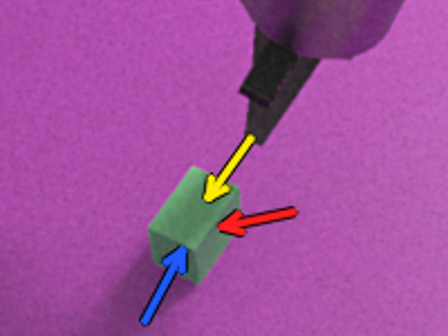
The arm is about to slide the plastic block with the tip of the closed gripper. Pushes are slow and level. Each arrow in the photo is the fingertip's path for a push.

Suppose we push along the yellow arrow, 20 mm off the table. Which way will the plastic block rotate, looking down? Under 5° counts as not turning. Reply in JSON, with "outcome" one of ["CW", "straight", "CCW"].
{"outcome": "straight"}
